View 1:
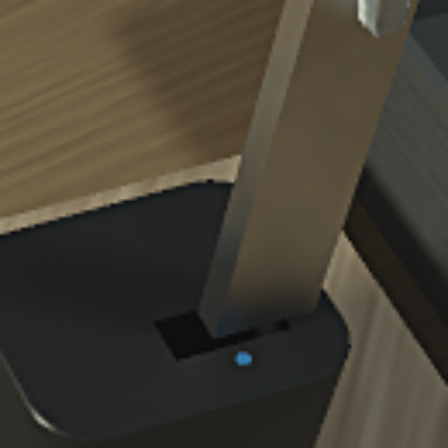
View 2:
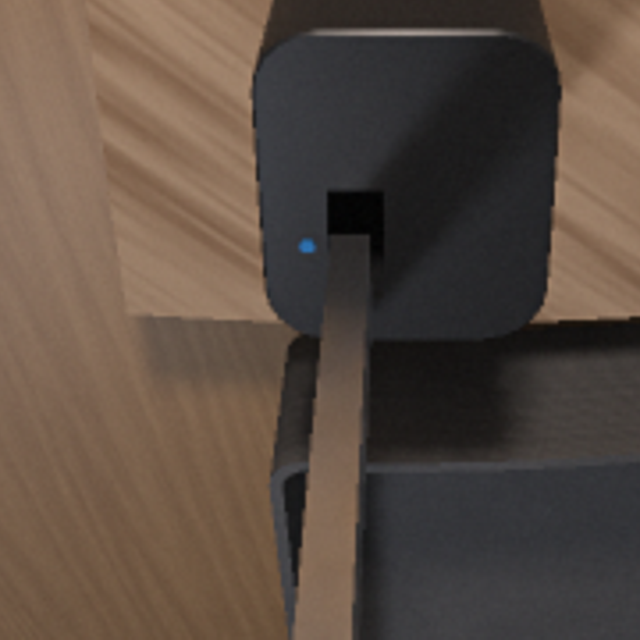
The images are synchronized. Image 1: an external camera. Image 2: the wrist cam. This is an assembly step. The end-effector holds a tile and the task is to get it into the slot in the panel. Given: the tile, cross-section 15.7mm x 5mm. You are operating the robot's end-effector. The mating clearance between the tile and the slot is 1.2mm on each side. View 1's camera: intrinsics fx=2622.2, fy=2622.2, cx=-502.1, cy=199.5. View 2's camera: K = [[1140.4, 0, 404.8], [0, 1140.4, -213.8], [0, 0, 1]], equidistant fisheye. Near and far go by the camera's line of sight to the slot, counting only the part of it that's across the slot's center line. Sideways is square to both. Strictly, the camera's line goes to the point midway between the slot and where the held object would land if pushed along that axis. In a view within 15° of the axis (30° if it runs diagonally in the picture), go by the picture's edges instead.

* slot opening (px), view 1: (222, 325)
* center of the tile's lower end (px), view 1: (255, 312)
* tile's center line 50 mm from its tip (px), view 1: (329, 73)
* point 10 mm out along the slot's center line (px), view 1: (235, 282)
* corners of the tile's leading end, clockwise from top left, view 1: (197, 313), (297, 285), (313, 311), (213, 339)
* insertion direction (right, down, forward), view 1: [0.03, 0.64, 0.77]
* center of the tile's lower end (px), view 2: (351, 280)
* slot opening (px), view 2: (356, 246)
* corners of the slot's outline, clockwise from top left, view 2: (326, 190), (383, 190), (384, 298), (330, 297)
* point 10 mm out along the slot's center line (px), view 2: (353, 292)
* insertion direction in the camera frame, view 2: [0.00, -0.23, 0.97]
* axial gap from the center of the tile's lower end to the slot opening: 2 mm
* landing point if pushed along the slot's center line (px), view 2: (352, 272)
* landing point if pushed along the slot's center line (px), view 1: (253, 320)
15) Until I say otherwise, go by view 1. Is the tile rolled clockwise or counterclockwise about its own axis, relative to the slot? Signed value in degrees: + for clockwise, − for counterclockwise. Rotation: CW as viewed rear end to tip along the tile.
0
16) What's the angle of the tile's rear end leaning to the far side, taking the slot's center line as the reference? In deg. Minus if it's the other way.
0
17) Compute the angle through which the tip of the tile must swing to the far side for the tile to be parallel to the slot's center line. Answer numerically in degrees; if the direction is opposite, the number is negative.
0
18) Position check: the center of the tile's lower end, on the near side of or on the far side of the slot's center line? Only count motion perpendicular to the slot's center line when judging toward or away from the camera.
far side
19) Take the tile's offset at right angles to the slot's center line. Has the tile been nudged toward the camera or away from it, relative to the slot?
Away from it
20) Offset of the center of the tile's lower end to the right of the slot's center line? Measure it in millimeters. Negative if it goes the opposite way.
4
